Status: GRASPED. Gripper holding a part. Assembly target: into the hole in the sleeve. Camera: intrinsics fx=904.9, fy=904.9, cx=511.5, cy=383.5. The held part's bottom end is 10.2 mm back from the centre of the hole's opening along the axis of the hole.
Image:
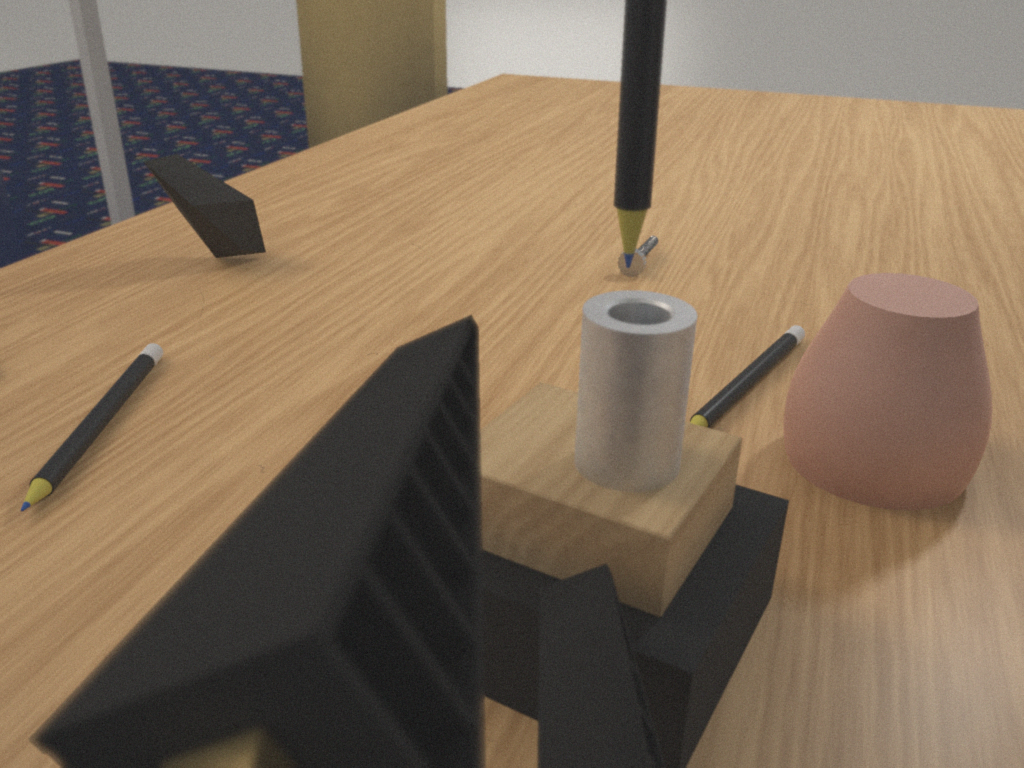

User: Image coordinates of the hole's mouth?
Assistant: (639, 310)
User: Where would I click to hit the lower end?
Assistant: (628, 267)
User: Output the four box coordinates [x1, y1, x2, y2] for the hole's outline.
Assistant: [607, 299, 671, 323]
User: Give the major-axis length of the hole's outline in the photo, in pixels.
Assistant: 64 px
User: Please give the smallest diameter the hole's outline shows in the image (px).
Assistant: 24 px
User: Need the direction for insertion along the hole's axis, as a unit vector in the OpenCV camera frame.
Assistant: [-0.01, 0.89, 0.45]
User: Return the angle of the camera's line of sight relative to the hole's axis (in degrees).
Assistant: 68°
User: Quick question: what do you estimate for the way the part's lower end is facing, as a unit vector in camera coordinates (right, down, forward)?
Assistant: [0.00, 0.88, 0.48]
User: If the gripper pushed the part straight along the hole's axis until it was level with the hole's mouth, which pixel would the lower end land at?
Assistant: (624, 313)
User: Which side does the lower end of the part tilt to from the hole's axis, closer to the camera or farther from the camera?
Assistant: Farther
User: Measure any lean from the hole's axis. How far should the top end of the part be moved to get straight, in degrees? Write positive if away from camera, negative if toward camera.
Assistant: +2°
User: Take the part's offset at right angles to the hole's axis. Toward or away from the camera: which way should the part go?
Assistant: Away from the camera
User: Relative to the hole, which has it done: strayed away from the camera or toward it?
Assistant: toward
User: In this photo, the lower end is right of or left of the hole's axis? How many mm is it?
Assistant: Left, 3.1 mm
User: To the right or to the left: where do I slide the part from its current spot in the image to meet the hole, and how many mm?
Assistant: To the right, 3.1 mm
